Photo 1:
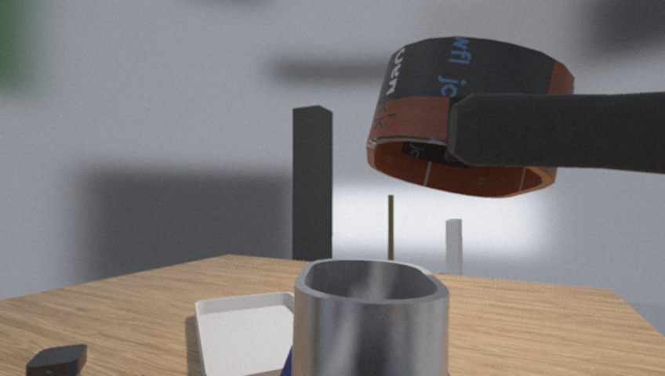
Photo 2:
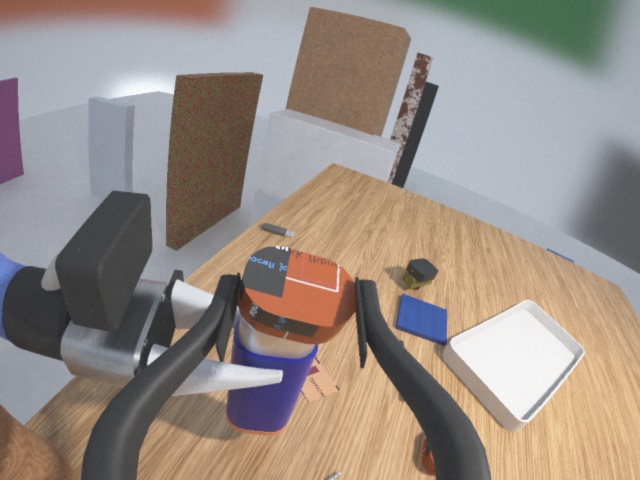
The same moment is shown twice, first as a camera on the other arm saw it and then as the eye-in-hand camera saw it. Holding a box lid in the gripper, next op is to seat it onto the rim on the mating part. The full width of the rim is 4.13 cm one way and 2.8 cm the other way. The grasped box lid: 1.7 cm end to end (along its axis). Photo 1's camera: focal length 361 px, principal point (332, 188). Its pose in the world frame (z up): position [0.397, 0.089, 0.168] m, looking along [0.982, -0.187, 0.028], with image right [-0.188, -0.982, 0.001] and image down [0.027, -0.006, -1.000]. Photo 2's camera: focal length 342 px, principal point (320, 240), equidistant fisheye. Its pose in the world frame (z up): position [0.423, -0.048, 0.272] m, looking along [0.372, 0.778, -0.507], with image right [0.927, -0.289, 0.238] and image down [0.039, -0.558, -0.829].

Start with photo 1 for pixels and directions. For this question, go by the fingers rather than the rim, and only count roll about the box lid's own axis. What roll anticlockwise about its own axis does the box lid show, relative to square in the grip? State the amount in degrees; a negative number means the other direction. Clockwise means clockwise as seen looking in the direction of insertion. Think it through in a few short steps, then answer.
Across its leading end, its midline runs from (366, 155) to (526, 194)
Square in the fingers, that would run from (366, 154) to (524, 194)
So it's rolled about 4° clockwise
Final answer: -4
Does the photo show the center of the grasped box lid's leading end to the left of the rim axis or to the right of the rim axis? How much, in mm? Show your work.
Leading end at (444, 174), rim at (367, 274)
Gap along the axis ≈ 21.3 mm
Pushed straight on, it lands at (441, 277)
Its miss has a component of 74.5 px to the right
Scale that way ≈ 4.97 px/mm
Offset = 74.5 / 4.97 = 15.0 mm
Final answer: 15.0 mm right
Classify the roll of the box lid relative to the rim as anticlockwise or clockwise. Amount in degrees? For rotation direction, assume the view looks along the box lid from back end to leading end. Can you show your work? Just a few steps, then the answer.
Across its leading end, its midline runs from (366, 155) to (526, 194)
Matched to the rim, that would run from (366, 154) to (523, 194)
So it's rolled about 5° clockwise
Final answer: 5° clockwise
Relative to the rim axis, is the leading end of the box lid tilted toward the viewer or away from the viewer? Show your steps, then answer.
If it were straight, the box lid would be seen about 94° from end-on
It's seen about 101° from end-on
Its back end leans 101 - 94 = 7° away from the viewer, so its leading end points toward the viewer
Final answer: Toward
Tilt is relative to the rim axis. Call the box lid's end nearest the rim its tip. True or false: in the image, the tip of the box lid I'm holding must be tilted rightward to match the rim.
True
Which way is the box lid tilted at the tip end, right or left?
Left
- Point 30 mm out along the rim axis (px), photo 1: (371, 130)
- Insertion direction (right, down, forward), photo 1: [-0.03, 1.00, -0.03]
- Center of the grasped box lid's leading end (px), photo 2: (291, 305)
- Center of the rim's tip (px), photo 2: (282, 313)
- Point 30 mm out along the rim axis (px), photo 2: (294, 267)
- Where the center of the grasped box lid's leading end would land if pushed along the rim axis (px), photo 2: (282, 337)
